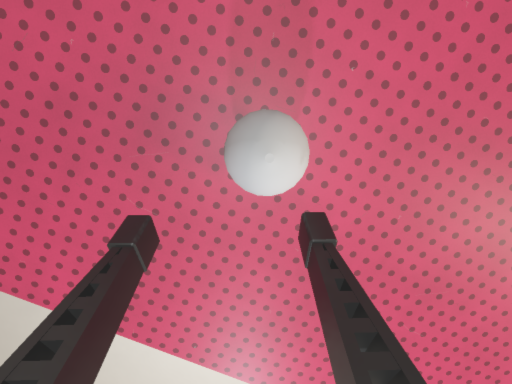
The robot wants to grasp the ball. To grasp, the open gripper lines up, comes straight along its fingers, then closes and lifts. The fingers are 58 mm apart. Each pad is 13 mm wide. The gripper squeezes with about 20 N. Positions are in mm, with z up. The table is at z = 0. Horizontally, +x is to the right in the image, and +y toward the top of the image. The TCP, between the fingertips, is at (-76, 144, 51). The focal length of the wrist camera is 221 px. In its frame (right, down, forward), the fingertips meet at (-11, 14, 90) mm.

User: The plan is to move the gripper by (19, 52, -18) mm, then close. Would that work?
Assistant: No.
